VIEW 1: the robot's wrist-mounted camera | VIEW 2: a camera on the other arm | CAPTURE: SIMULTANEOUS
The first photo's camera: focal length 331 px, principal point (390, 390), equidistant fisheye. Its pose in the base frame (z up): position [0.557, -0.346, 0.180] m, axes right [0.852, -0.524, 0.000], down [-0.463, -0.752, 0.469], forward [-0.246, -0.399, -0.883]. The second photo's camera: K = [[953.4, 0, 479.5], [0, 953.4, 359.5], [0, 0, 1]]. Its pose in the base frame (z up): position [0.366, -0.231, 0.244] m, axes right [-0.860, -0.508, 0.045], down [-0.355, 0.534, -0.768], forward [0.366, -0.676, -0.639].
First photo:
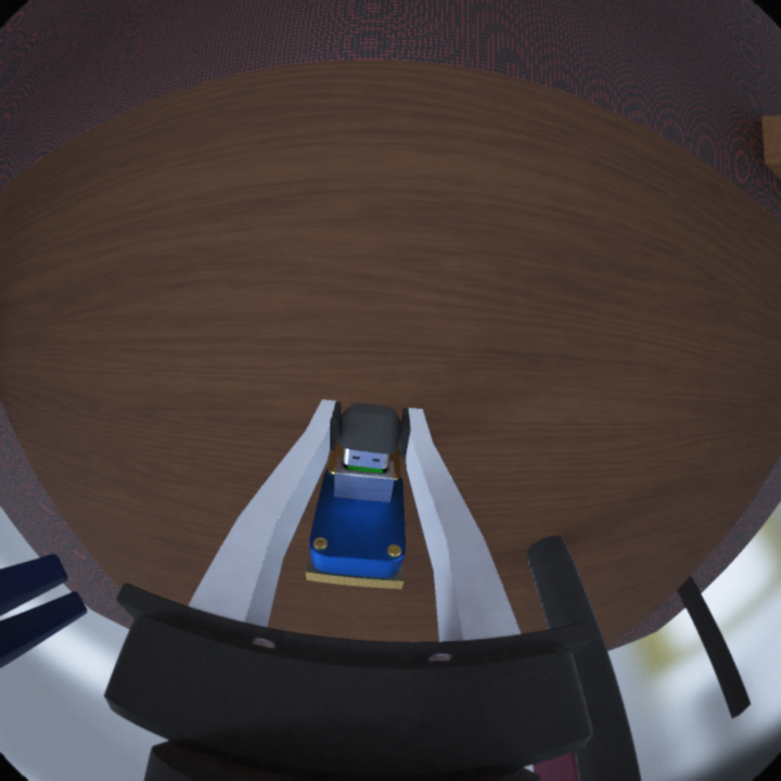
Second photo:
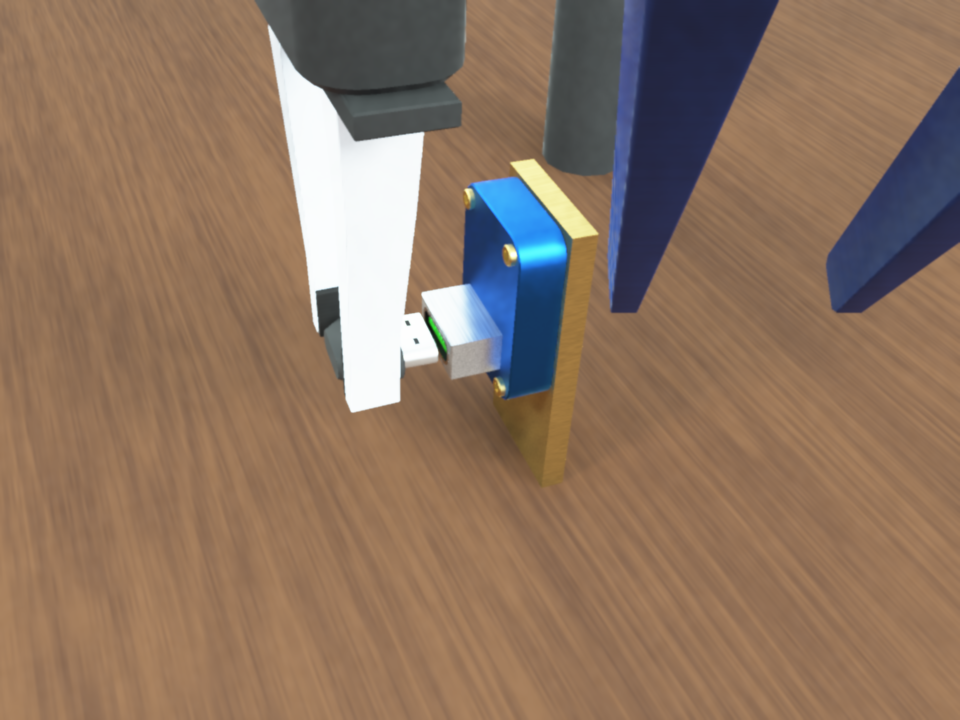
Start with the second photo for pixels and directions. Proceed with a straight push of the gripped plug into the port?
Yes. It's lined up and straight, so guide it straight in.
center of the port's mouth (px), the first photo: (365, 466)
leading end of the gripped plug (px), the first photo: (365, 462)
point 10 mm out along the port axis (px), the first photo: (366, 451)
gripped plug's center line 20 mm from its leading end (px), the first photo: (369, 429)
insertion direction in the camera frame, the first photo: [-0.12, 0.88, 0.47]
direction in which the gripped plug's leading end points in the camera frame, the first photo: [-0.14, 0.87, 0.47]
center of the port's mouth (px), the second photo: (435, 335)
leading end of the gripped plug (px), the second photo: (428, 337)
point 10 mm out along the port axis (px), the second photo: (405, 341)
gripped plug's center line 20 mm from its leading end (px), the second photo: (365, 348)
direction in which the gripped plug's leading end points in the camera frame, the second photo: [0.94, -0.17, 0.29]
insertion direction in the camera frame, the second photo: [0.93, -0.20, 0.30]
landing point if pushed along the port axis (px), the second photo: (435, 335)
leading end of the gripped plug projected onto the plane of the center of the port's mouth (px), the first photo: (365, 466)

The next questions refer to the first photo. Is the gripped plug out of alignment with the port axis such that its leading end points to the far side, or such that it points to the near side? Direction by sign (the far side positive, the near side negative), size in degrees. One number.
0.7
